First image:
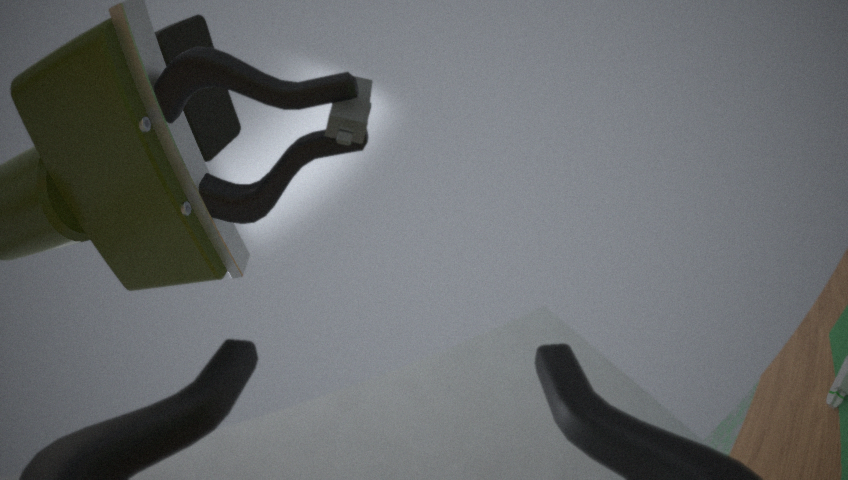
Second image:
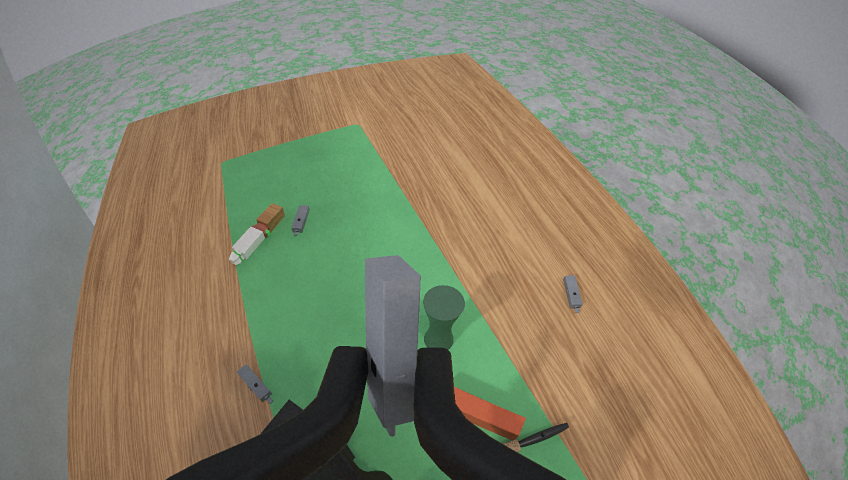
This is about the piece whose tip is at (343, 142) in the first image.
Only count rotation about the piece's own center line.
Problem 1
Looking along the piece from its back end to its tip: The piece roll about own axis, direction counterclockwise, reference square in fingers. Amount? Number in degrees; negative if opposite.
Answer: 25
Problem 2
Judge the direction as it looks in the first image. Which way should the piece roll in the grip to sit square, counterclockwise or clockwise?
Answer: Counterclockwise
